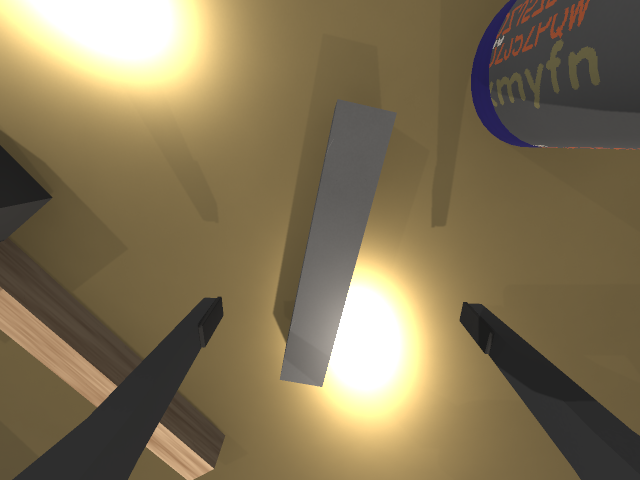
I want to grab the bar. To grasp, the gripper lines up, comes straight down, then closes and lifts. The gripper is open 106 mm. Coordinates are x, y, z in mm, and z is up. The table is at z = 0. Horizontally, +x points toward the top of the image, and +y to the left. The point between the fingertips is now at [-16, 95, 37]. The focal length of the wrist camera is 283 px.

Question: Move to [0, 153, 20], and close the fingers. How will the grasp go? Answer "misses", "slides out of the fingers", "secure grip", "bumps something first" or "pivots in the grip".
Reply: bumps something first

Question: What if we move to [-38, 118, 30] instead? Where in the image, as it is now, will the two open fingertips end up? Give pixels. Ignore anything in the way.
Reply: [186, 337] and [401, 342]
